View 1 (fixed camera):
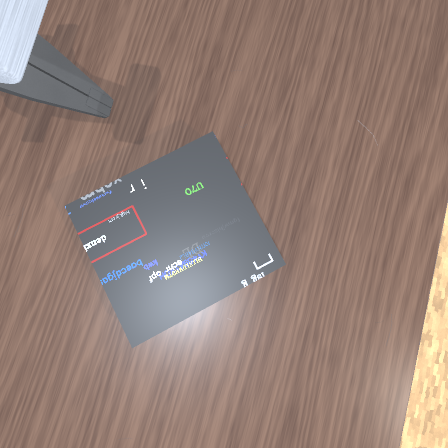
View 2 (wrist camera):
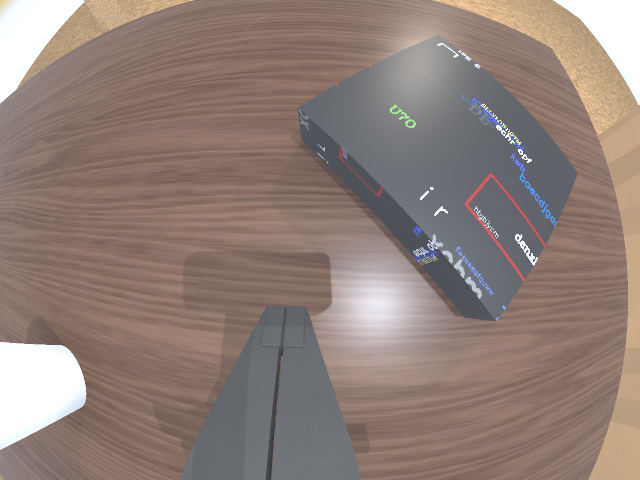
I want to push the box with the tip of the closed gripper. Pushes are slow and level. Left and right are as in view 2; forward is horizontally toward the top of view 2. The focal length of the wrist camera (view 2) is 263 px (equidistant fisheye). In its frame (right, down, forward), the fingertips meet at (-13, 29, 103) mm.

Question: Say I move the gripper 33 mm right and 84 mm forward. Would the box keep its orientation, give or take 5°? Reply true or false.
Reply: false
